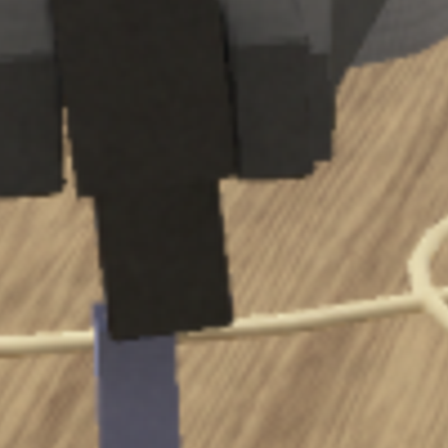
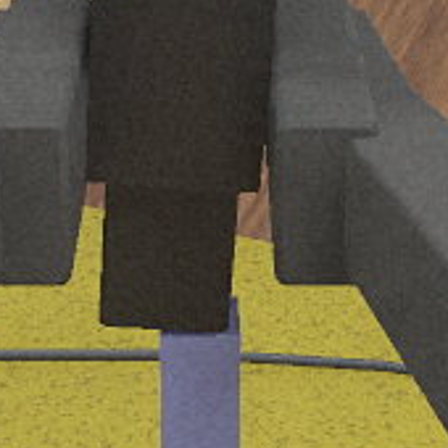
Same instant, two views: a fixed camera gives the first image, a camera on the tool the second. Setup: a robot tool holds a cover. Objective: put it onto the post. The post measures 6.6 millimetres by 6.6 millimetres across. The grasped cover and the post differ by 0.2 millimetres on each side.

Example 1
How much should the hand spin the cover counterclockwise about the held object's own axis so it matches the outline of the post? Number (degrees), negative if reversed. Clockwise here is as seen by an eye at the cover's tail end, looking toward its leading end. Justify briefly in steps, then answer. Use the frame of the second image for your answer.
Across its leading end, its midline runs from [101, 297] to [227, 304]
Matched to the post, that would run from [101, 297] to [227, 303]
So it's rolled about 1° clockwise
Answer: 1
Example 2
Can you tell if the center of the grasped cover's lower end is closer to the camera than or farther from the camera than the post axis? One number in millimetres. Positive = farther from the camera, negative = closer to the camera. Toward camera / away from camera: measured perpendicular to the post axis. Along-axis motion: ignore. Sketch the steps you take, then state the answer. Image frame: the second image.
The second image: leading end at [164, 300], post at [199, 315]
The first image: leading end at [169, 313], post at [133, 314]
Let g be the gap along the axis, d the offset away from the second image's camera, and s the offset to the right in the second image
s ≈ -2.9 mm
In the second image it looks 1.3 mm out along the axis: 0.88 g + 0.48 d + 0.01 s = 1.3
In the first image it looks -0.1 mm out along the axis: 0.94 g - 0.35 d - 0.02 s = -0.1
Solving: g = 0.5 mm, d = 1.8 mm
Answer: 1.8
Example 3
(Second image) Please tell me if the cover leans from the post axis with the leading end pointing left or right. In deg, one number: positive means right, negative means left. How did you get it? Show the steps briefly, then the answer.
Leading end at [164, 300]
20 mm back along its center line: [179, 78]
If it were straight, that would be at [162, 78]
The difference has a component of 17.0 px right
At about 12.56 px/mm, that's 17.0 / 12.56 = 1.4 mm
Its tail end leans asin(1.4 / 20) = 4° that way, so its leading end points left
Answer: -4
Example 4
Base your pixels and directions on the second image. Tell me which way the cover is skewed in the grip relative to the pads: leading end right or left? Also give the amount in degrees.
Left, 4°
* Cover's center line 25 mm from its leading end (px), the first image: [136, 33]
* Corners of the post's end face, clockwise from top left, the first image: [91, 303], [168, 297], [175, 324], [97, 331]
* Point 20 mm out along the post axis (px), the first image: [123, 89]
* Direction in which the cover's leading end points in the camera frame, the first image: [0.09, 0.97, 0.22]
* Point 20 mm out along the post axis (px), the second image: [198, 91]
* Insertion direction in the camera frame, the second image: [0.00, 0.93, 0.37]
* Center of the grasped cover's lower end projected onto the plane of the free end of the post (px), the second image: [165, 306]
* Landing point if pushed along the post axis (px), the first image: [169, 318]
